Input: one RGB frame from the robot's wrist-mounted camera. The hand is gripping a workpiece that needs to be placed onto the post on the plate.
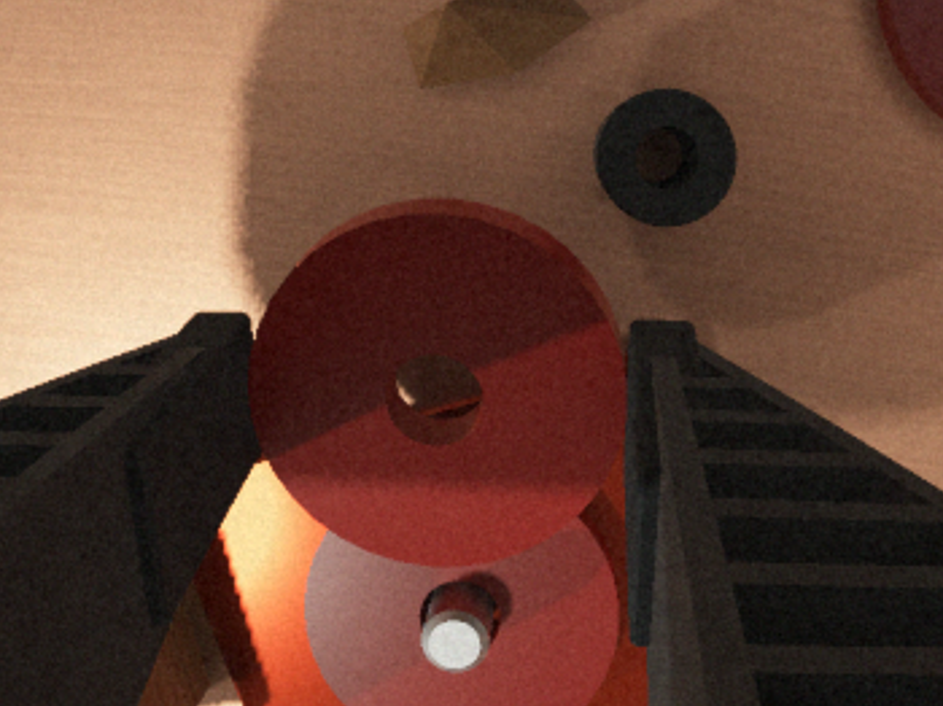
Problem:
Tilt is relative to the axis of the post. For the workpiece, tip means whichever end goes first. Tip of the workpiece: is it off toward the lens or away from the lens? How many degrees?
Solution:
Toward the lens, 10°

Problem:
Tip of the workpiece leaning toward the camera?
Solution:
Yes

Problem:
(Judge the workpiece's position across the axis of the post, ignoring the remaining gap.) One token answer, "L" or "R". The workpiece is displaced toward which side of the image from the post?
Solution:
L

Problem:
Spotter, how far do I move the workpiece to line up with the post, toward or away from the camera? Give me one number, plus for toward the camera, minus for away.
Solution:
-33 mm

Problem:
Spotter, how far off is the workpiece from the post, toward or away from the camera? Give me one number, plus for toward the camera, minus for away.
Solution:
+33 mm

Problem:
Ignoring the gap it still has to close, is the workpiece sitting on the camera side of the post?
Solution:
Yes
